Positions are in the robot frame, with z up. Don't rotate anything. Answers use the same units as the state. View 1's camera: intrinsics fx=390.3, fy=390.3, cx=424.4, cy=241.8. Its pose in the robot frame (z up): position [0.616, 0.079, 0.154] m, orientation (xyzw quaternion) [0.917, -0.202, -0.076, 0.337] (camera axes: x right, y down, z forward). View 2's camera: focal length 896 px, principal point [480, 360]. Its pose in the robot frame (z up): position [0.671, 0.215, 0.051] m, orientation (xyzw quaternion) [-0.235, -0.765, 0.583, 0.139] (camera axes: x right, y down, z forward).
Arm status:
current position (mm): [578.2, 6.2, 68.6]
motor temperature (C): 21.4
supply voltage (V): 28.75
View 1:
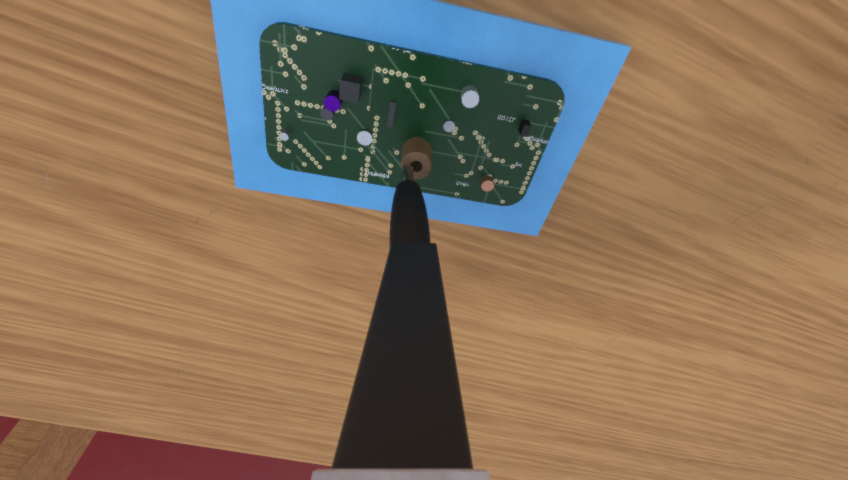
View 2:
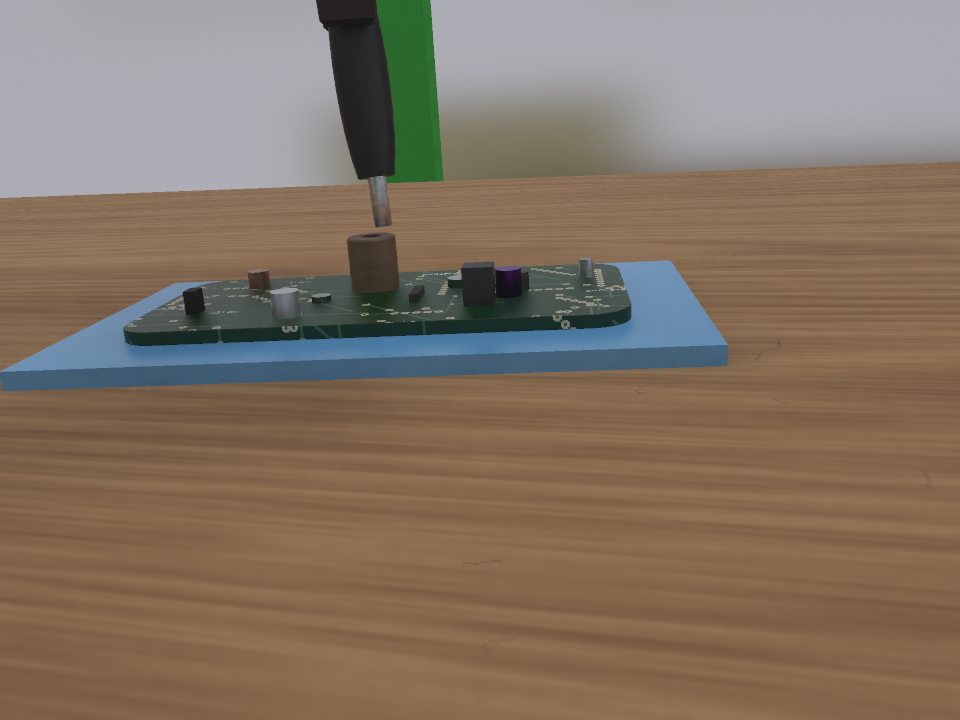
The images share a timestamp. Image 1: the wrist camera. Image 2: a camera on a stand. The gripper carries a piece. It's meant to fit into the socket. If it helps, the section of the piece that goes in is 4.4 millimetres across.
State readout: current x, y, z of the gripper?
[578.2, 6.2, 68.6]

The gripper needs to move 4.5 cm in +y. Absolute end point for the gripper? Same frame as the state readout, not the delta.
[578.2, 51.2, 68.6]
